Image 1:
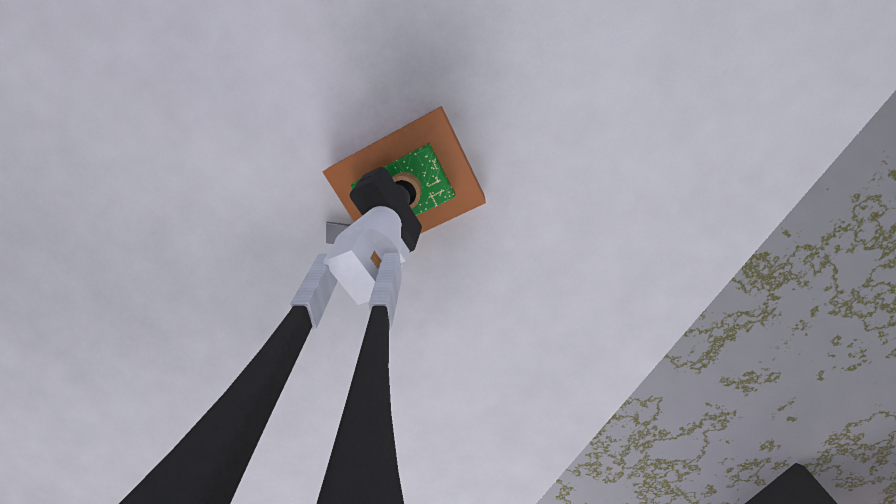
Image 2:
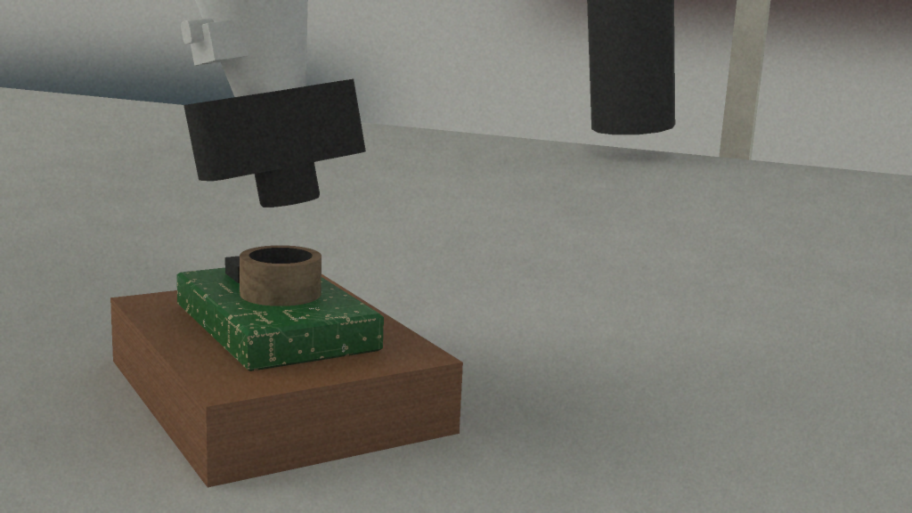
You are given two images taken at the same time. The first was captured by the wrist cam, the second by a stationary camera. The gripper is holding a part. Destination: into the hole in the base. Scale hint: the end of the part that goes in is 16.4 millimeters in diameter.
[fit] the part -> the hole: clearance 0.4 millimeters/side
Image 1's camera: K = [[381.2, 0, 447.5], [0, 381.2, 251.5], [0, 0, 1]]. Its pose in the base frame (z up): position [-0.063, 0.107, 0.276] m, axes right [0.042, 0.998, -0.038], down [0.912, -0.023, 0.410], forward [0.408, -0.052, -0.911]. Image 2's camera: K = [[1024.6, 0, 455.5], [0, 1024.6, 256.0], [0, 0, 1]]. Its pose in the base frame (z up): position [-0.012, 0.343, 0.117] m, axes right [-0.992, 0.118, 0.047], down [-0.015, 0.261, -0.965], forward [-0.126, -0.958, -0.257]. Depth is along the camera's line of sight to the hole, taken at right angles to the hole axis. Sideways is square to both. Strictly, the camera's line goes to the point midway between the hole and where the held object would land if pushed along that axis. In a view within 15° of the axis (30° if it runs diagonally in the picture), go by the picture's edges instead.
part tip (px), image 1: x=396, y=196
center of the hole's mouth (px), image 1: x=402, y=193
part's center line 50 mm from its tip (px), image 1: x=373, y=242
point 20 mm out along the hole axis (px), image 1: x=397, y=202
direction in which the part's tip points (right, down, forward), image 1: [0.12, -0.57, 0.81]
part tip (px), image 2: x=290, y=201
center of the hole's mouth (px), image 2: x=280, y=255
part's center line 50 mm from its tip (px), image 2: x=256, y=16
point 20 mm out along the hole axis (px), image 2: x=281, y=184
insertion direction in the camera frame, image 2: [-0.05, 0.97, 0.26]
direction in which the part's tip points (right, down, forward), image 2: [0.15, 0.97, 0.19]
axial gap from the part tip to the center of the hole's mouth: 14.9 mm
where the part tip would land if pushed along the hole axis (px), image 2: x=290, y=254
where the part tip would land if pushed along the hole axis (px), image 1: x=400, y=189
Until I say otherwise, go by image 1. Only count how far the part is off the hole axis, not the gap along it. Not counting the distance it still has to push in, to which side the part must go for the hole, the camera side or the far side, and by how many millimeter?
To the far side, 1.5 mm.
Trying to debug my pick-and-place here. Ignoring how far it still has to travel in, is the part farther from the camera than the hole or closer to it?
Closer
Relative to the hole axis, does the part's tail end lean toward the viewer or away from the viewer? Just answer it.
away
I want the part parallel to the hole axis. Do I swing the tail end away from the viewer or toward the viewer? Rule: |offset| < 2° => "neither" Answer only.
toward
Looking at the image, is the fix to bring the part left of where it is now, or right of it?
The fix is to bring it right.
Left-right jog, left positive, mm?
-2.3 mm
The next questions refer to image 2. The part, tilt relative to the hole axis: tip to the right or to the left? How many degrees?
right, 11°
